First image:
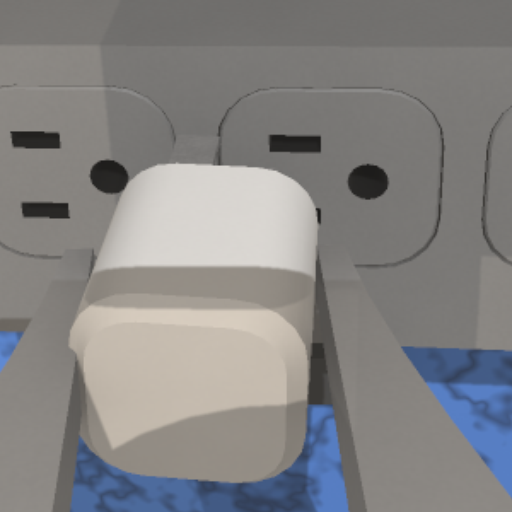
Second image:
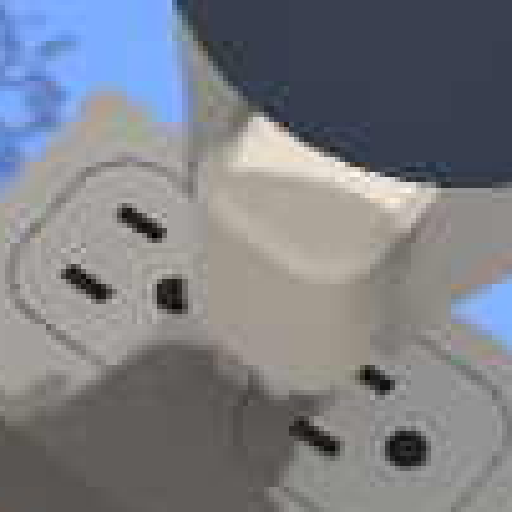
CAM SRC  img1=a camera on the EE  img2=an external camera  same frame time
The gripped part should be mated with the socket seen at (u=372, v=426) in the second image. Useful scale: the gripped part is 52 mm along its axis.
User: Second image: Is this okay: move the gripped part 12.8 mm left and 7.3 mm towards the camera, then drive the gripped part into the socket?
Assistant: Not yet. That move goes the wrong way. Twist the gripped part 2.1° counterclockwise, as seen from its rear end. Shift the gripped part 12.8 mm right and 7.3 mm towards the camera. Then push it straight in.
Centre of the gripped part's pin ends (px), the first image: [232, 176]
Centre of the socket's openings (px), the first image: [329, 181]
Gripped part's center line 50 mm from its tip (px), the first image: [187, 394]
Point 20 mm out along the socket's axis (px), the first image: [324, 254]
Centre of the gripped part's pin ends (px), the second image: [289, 366]
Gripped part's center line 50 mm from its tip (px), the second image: [317, 175]
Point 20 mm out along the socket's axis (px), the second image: [385, 355]
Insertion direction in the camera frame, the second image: [0.00, 0.48, 0.88]
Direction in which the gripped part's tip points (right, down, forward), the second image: [0.00, 0.48, 0.88]
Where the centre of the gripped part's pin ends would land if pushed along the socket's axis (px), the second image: [289, 366]
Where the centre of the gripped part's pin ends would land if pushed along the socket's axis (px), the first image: [233, 176]
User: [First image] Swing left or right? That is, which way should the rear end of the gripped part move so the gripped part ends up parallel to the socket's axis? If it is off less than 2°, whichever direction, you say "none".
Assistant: none
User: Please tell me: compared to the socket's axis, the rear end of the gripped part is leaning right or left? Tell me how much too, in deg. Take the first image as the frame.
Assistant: 0.0°
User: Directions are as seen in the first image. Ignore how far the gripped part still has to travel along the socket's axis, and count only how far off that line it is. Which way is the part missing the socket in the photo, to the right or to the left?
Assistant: It's missing it to the left.
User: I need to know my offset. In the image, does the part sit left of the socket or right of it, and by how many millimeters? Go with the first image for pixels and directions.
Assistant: Left of it, 14.6 mm
